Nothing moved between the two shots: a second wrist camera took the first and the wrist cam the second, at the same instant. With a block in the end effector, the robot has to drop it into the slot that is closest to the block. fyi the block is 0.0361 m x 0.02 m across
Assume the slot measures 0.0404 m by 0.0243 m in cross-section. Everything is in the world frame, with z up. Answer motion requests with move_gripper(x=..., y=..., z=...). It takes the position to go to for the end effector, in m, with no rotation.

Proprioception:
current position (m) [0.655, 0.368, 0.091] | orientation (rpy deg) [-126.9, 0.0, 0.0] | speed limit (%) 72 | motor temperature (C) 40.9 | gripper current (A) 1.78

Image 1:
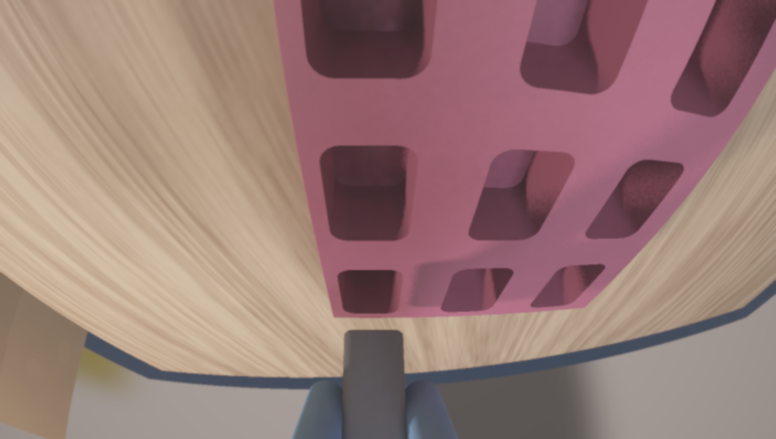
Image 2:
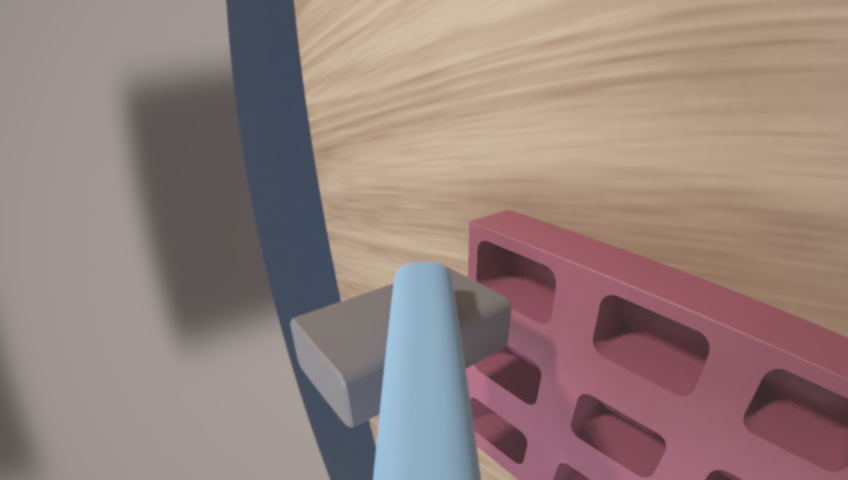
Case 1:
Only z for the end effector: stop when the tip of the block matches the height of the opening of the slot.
move_gripper(x=0.655, y=0.368, z=0.069)
